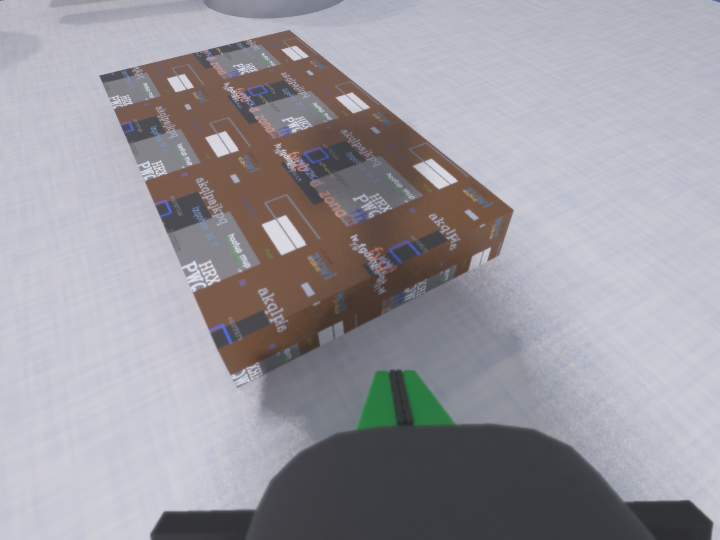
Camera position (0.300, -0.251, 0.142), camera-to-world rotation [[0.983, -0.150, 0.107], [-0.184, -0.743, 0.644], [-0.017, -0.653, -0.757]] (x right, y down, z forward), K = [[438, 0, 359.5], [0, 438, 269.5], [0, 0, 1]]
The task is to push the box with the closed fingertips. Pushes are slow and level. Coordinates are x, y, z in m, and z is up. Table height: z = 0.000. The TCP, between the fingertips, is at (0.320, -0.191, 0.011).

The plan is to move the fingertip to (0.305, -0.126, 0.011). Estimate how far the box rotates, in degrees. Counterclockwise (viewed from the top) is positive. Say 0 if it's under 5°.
0
